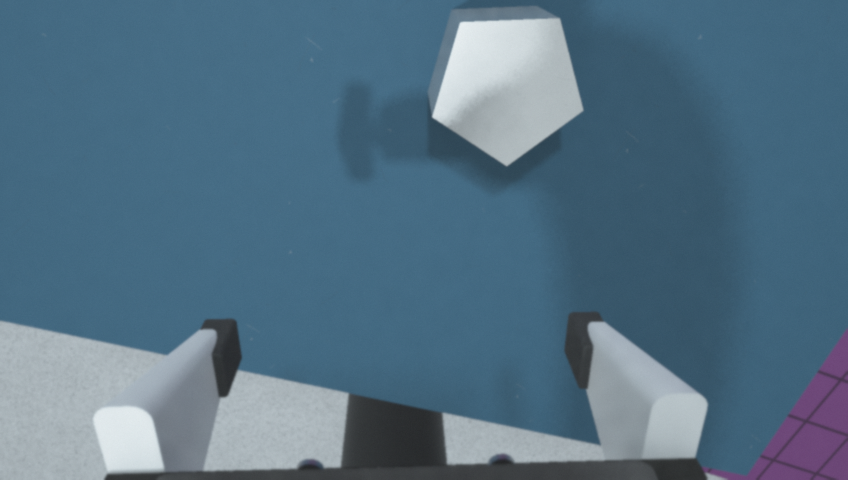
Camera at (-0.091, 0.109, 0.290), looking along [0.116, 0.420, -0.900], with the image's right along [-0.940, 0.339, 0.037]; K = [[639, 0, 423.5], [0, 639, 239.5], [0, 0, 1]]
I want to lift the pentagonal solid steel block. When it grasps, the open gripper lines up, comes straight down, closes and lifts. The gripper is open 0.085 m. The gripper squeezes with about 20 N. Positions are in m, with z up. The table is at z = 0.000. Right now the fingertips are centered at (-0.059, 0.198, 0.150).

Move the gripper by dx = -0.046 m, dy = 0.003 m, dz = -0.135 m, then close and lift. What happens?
It slips out as the fingers close.

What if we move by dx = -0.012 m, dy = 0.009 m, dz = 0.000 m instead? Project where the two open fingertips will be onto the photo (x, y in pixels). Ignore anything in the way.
(296, 352) and (617, 345)

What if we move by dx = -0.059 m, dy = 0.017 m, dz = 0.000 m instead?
(475, 321) and (796, 315)
